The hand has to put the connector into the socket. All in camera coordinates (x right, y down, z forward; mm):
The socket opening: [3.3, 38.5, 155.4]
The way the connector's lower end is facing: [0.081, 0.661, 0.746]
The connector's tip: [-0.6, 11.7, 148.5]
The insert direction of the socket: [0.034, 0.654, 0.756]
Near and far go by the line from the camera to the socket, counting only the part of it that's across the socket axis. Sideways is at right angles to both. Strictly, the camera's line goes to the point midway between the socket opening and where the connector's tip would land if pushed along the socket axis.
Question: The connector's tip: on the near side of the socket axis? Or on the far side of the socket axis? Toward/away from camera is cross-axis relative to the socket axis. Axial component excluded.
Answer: far side

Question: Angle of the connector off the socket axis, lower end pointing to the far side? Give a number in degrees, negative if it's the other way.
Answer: -1

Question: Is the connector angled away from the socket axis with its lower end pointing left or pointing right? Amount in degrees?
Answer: right, 3°

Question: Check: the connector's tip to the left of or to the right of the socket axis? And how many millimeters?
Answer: left, 2.5 mm
